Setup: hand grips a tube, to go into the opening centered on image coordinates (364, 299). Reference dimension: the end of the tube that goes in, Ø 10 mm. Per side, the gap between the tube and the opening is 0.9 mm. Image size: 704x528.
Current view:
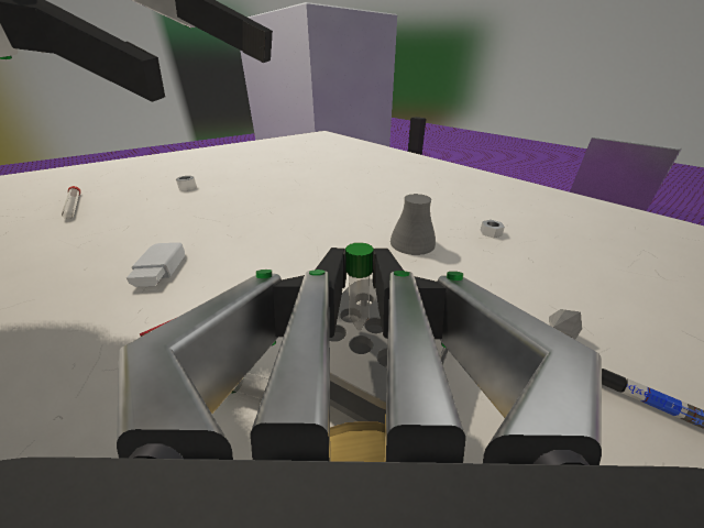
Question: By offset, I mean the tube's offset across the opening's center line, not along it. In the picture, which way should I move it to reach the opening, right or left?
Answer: right
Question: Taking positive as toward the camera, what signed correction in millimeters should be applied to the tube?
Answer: -26 mm
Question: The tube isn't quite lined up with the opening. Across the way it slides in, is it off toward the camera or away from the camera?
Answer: toward
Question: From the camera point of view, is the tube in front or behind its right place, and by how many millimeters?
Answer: In front, 26 mm
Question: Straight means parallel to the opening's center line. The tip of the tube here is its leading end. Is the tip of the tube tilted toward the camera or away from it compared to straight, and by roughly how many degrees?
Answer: Toward the camera, 2.5°
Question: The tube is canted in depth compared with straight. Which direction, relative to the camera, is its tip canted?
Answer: Toward the camera
